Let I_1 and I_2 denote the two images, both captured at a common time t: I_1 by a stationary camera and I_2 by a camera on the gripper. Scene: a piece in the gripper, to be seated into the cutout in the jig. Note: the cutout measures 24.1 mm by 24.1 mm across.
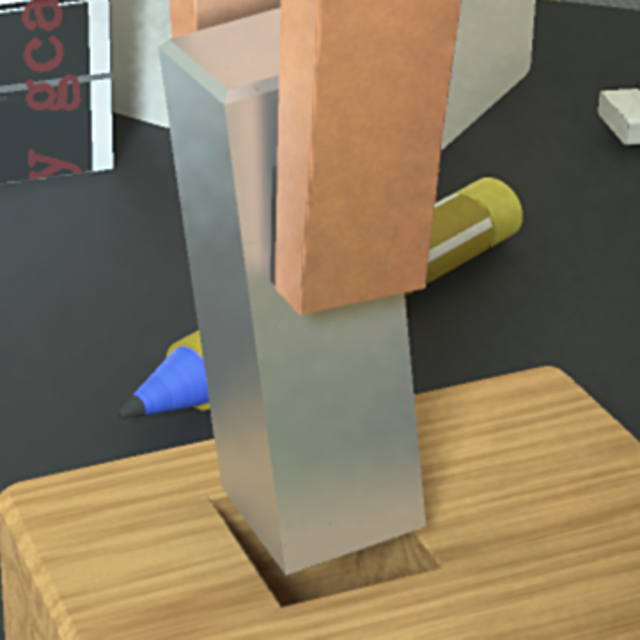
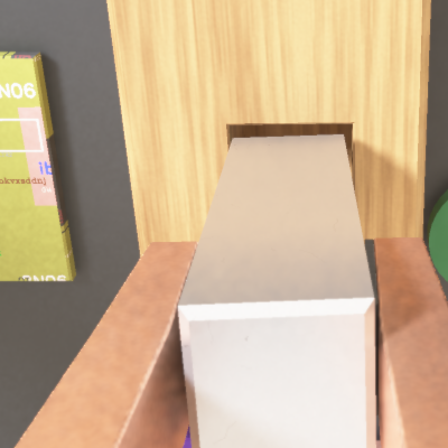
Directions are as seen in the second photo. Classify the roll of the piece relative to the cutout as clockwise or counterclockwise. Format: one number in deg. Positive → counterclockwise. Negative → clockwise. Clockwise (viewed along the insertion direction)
1

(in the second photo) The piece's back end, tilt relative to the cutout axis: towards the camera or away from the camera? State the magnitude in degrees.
7° towards

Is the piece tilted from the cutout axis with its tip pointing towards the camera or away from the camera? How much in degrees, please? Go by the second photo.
7° away

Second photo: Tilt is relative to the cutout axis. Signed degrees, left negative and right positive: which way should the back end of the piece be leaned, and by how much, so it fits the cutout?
-2°

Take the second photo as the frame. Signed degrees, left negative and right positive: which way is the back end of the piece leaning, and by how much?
+2°
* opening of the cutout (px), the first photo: [322, 530]
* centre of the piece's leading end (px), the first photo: [321, 513]
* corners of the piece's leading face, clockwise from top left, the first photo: [233, 496], [349, 457], [414, 530], [290, 573]
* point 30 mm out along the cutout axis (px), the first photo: [328, 351]
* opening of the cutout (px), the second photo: [292, 181]
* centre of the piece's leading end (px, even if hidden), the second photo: [290, 186]
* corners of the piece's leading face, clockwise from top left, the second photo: [239, 142], [337, 139], [339, 229], [245, 233]
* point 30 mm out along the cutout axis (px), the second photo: [282, 255]
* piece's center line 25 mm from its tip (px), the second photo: [288, 233]
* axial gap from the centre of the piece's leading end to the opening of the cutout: 0.0033 m
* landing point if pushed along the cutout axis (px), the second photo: [291, 180]
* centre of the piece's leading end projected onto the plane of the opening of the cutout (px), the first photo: [320, 532]
